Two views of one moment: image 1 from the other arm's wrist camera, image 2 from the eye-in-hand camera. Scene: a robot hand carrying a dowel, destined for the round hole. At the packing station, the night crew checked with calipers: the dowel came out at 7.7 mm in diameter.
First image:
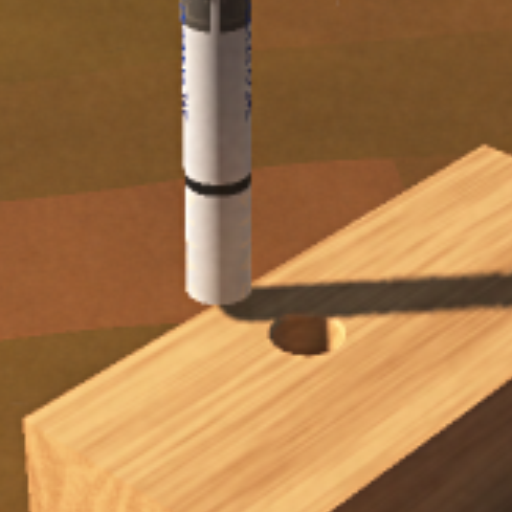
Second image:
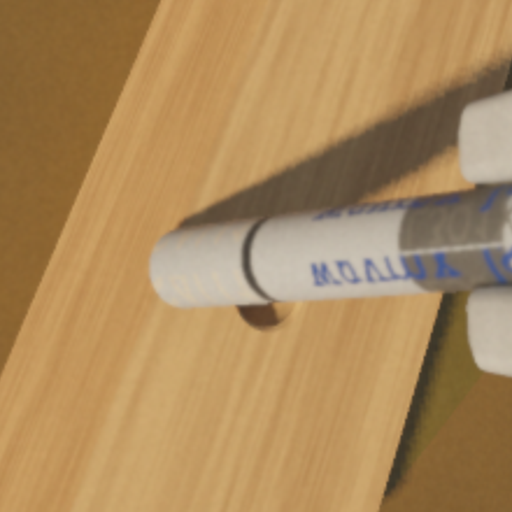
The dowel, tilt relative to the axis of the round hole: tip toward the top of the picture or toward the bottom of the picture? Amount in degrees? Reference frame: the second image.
2 deg down

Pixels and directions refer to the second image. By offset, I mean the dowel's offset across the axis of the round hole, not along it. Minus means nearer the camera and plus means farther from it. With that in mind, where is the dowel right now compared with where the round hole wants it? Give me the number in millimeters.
-12 mm
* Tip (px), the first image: x=219, y=287
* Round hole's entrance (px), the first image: x=307, y=333
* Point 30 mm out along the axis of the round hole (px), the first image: x=309, y=108
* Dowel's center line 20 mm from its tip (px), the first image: x=217, y=139
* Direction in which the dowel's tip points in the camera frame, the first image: [-0.01, 0.88, 0.48]
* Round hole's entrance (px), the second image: x=269, y=287
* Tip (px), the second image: x=185, y=267
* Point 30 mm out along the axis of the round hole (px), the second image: x=475, y=282
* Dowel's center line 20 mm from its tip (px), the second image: x=315, y=254
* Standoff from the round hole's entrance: 3 mm
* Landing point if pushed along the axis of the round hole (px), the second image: x=170, y=268
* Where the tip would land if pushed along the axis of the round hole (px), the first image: x=219, y=305

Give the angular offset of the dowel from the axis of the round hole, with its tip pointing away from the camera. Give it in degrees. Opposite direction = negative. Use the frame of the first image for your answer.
-2
